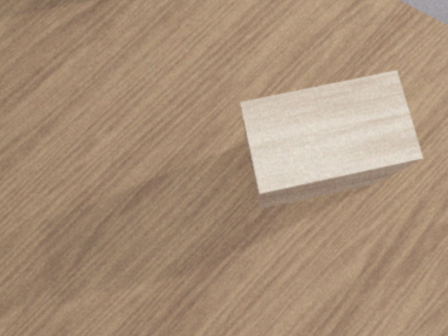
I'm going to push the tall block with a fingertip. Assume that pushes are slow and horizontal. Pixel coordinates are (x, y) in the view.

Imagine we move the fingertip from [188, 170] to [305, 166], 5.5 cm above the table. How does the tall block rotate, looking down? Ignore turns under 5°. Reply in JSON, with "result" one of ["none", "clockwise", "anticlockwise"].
{"result": "anticlockwise"}

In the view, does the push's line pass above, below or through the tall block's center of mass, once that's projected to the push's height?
Below it
